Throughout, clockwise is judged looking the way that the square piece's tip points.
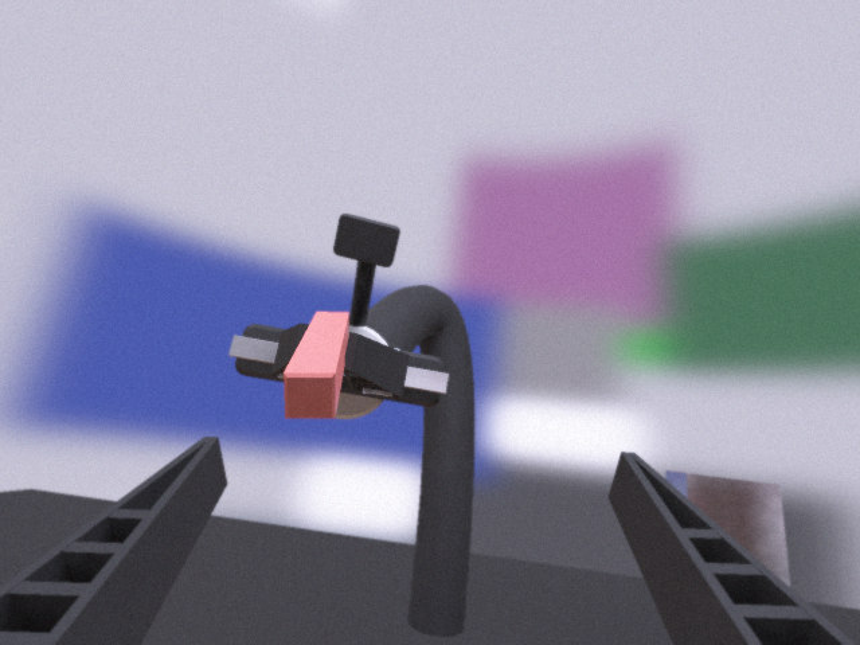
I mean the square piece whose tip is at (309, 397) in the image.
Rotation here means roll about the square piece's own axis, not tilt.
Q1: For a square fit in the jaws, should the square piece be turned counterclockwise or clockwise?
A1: counterclockwise
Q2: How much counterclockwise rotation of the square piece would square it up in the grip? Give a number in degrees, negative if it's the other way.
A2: 9
